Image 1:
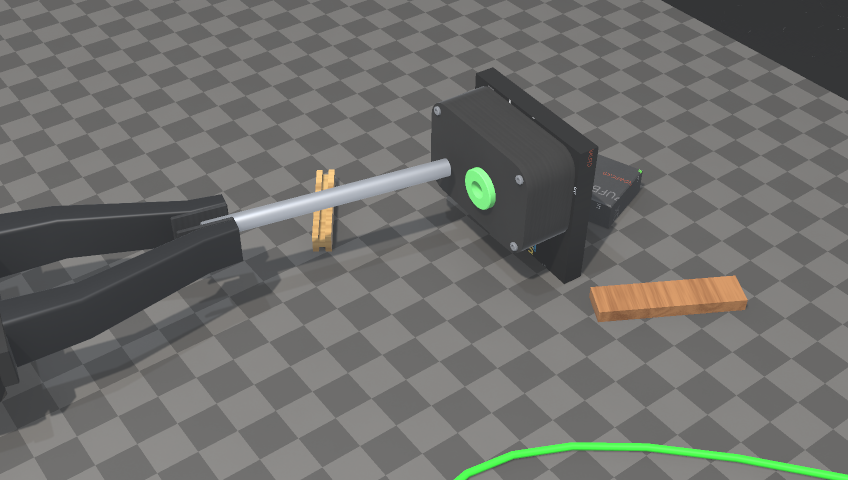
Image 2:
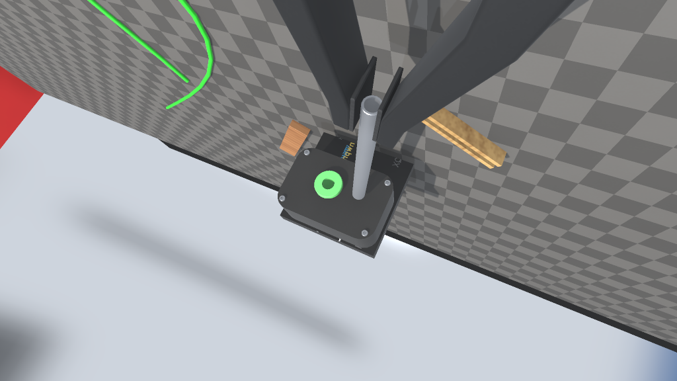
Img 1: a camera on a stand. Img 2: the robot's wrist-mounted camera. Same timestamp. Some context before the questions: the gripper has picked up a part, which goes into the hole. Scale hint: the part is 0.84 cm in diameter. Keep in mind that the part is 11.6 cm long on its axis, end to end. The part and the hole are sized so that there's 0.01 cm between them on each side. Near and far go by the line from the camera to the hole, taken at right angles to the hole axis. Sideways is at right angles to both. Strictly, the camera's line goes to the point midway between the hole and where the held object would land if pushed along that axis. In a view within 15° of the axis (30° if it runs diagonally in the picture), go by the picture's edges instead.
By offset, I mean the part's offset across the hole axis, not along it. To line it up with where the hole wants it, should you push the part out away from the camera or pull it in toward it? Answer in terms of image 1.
Pull in
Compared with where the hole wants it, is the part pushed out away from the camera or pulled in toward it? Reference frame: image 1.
Pushed out
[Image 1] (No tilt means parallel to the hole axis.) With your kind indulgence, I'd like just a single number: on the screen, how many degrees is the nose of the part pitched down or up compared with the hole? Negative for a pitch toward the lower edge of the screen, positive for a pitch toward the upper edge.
-6°
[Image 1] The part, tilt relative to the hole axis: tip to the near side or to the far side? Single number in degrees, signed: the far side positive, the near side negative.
-7
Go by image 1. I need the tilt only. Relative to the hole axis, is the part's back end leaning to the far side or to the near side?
Far side
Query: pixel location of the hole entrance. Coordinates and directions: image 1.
(477,189)
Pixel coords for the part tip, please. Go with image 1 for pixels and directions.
(447,167)
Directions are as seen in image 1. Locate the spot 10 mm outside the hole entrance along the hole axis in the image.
(458,197)
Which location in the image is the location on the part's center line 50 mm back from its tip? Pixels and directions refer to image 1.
(347,193)
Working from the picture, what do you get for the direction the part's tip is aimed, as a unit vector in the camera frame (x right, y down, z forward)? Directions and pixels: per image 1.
[0.91, -0.26, 0.32]
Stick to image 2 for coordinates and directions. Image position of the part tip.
(358,193)
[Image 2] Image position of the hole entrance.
(328,183)
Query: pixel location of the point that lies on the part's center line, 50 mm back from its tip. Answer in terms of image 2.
(362,167)
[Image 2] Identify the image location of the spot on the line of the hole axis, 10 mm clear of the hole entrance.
(325,177)
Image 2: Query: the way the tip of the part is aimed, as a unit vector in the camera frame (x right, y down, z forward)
[-0.01, 0.29, 0.96]
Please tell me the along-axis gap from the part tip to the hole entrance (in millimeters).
0.8 mm
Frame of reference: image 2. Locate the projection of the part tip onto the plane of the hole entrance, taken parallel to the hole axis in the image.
(358,194)
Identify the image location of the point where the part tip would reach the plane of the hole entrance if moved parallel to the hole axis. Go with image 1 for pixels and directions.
(448,166)
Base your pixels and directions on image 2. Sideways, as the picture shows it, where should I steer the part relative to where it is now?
Further left
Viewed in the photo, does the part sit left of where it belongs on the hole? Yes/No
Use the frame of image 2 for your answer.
No
